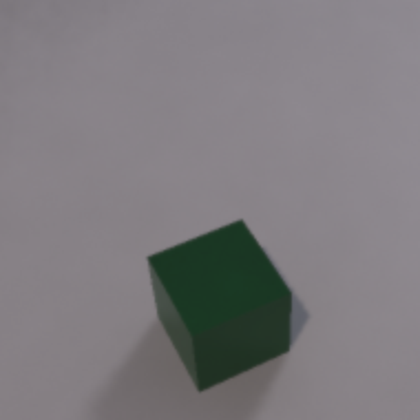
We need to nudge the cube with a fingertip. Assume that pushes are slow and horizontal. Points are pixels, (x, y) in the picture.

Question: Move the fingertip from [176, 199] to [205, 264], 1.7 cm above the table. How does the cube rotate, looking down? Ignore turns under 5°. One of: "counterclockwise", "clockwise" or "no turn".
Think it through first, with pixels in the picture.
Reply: In the picture, it goes mostly down.
The center of mass is at [220, 305]. Projected to the push's height, it's at [219, 293].
The push's line passes through the center of mass.
Pushing down, through the center of mass, slides it with almost no turn.
Answer: no turn
